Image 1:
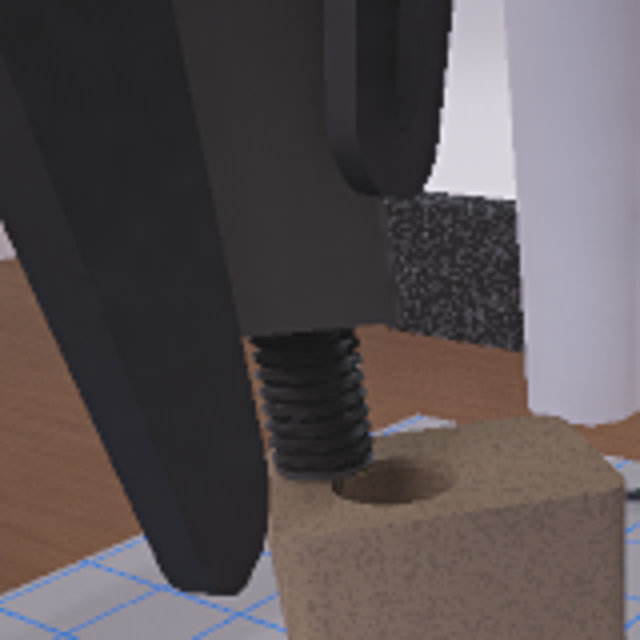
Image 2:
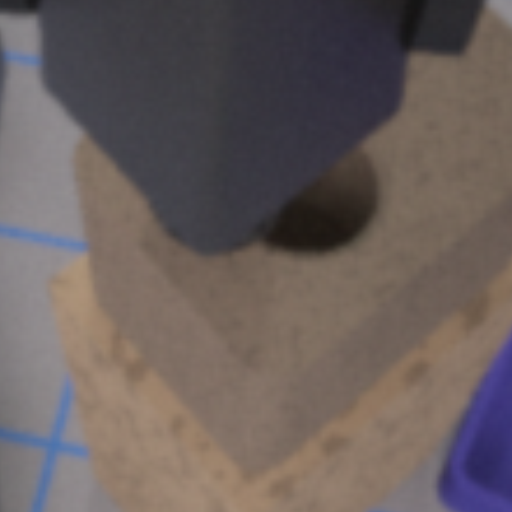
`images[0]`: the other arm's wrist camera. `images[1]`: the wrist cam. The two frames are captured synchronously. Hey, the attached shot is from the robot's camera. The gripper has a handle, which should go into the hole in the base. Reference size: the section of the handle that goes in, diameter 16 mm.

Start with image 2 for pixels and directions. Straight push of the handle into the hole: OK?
No. Shift the handle 10.2 mm right and 3.9 mm to the far side. Then slide it straight in.
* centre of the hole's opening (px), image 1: [395, 480]
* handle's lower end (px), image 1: [325, 465]
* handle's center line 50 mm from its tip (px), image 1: [264, 99]
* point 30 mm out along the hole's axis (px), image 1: [369, 278]
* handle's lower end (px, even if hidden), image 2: [215, 193]
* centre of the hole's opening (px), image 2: [306, 181]
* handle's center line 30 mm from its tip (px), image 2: [222, 55]
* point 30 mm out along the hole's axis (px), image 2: [332, 44]
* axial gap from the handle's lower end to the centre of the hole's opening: 2.1 mm
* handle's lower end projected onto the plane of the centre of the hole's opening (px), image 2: [214, 201]
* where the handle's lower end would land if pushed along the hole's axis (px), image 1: [327, 478]

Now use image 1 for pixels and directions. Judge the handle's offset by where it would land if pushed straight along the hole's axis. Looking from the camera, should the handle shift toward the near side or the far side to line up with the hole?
Near side

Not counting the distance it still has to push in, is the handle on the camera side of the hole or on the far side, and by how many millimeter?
On the far side, 3.7 mm.
